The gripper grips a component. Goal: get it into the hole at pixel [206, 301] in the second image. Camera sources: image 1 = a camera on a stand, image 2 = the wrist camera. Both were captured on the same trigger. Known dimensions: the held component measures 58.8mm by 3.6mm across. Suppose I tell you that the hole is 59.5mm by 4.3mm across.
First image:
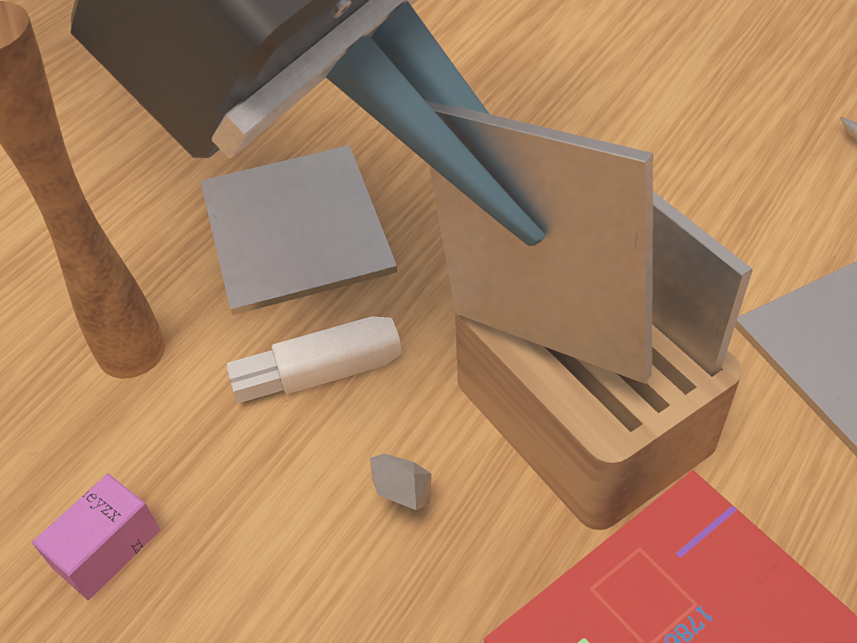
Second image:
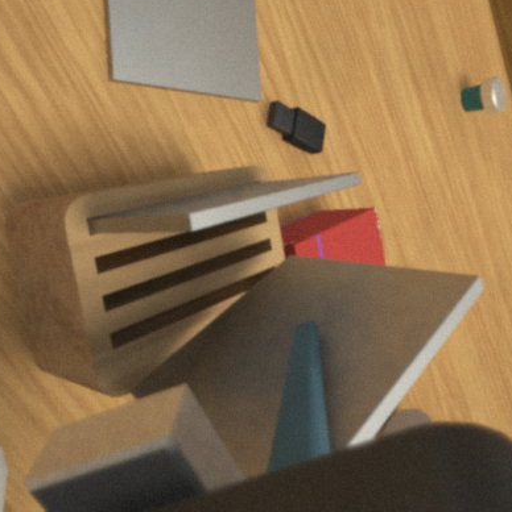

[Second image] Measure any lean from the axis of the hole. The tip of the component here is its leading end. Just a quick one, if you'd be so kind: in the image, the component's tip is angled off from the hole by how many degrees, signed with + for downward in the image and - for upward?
-5°
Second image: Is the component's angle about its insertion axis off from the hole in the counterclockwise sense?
Yes.
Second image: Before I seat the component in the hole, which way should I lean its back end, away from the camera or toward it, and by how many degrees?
Away from the camera, by 9 degrees.
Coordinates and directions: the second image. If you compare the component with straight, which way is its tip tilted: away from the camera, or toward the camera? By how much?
Away from the camera, 9 degrees
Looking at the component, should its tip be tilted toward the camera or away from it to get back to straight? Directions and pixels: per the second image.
toward
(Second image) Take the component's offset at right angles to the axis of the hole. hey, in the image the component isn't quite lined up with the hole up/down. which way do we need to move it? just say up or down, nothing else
up
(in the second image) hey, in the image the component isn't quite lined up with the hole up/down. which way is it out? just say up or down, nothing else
down
